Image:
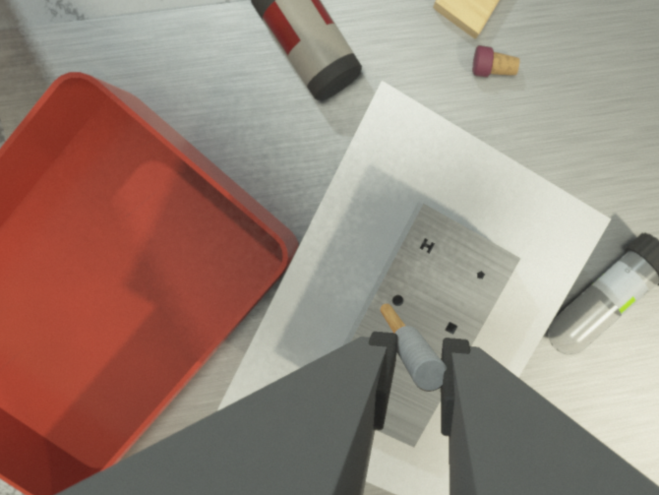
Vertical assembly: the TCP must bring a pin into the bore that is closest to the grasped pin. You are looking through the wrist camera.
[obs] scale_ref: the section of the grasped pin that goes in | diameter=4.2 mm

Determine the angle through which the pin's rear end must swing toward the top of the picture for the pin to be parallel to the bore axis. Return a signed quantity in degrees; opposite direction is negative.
1.8
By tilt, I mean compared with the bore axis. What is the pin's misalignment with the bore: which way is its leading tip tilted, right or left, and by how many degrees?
Left, 6.7 degrees
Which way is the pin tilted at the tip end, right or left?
Left
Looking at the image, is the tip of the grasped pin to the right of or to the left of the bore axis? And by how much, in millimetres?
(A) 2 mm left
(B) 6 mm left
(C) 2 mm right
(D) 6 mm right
B
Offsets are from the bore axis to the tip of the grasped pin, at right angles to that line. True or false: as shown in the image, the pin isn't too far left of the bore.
False
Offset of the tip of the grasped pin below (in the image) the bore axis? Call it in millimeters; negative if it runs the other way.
-3
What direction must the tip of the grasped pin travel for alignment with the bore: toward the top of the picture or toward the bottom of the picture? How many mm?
down, 3 mm
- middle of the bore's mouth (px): [397, 300]
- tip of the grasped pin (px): [386, 309]
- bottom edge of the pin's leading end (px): [386, 315]
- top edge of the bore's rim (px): [397, 294]
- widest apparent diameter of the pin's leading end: 12 px
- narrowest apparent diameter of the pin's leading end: 12 px
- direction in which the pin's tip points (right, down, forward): [-0.24, -0.25, 0.94]
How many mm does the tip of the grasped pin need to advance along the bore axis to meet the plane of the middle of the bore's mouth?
Can't tell exactly when looking along the axis: about 23 to 47 mm. A side view would help.
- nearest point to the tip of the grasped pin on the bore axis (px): [402, 317]
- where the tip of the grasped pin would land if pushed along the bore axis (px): [384, 293]
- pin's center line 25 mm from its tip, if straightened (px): [388, 325]
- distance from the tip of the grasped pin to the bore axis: 6 mm
